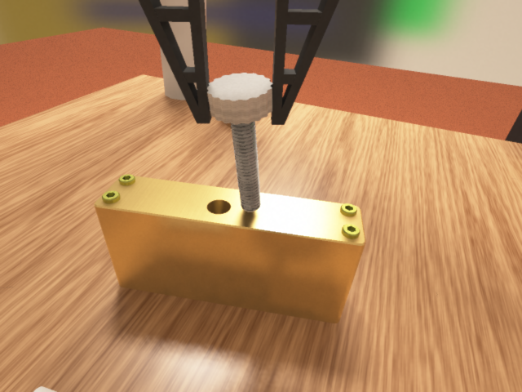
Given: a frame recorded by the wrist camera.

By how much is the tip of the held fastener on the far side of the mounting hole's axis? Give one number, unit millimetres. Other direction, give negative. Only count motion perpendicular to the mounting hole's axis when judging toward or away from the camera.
-1.8
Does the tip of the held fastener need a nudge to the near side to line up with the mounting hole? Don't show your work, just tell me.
No
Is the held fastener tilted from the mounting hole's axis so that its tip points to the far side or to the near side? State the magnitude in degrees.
6° to the far side
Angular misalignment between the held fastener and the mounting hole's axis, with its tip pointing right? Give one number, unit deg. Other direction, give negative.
6
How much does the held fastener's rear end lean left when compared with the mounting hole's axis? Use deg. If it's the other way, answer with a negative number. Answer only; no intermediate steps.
6
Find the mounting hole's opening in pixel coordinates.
(219, 206)
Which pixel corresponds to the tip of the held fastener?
(250, 205)
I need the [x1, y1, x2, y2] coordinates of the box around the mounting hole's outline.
[206, 199, 231, 214]
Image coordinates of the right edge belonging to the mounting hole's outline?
(231, 206)
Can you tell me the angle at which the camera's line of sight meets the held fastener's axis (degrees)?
46
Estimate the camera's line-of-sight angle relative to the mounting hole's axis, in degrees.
52
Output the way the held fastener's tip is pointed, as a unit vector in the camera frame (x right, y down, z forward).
[0.05, 0.74, 0.67]
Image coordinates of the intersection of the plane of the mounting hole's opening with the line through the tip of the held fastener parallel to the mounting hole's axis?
(250, 209)
